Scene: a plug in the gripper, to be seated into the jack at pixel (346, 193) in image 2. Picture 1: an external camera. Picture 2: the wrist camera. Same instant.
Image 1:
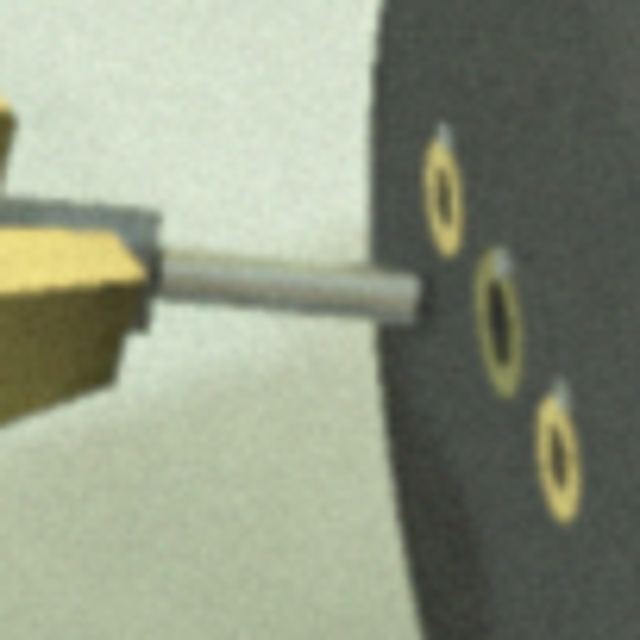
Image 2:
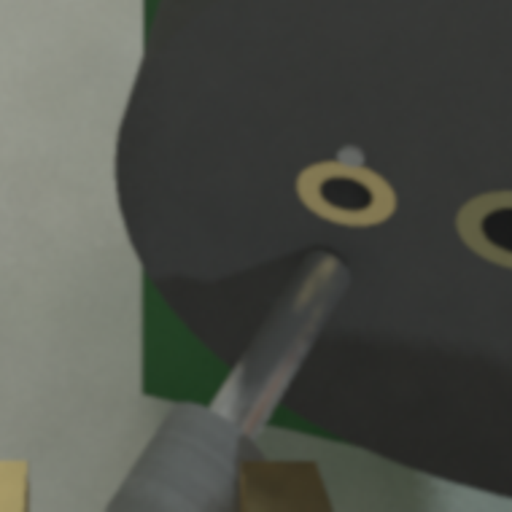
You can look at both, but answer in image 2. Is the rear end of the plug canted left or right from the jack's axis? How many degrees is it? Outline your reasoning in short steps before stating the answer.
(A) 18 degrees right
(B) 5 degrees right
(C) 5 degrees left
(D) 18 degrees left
Leading end at x=331, y=263
20 mm back along its center line: x=204, y=468
If it were straight, that would be at x=285, y=503
The difference has a component of 86.6 px left
At about 14.17 px/mm, that's 86.6 / 14.17 = 6.1 mm
Its rear end leans asin(6.1 / 20) = 18° that way, so its leading end points right
Answer: D
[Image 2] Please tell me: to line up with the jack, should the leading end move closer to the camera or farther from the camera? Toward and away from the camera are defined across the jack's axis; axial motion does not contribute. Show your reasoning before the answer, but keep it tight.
Image 2: leading end at x=331, y=263, jack at x=346, y=193
Image 1: leading end at x=425, y=296, jack at x=444, y=197
Let g be the gap along the axis, d the offset away from image 2's camera, and s the offset to the right in image 2
s ≈ -0.1 mm
In image 2 it looks 5.5 mm out along the axis: 0.81 g + 0.59 d = 5.5
In image 1 it looks 6.4 mm across the axis (down is positive): 0.76 d + 0.65 s = 6.4
Solving: g = 0.6 mm, d = 8.5 mm
Answer: Closer
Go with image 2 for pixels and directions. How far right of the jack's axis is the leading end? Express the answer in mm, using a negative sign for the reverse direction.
-0.1
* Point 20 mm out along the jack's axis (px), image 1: x=143, y=229
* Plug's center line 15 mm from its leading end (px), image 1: x=199, y=276
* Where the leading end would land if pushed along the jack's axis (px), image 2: x=333, y=257
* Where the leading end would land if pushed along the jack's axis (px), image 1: x=433, y=295
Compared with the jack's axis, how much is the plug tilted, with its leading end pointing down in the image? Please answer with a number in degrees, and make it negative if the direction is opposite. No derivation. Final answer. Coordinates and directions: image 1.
11
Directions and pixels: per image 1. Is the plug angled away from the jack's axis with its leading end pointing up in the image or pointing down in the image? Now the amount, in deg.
Down, 11 degrees
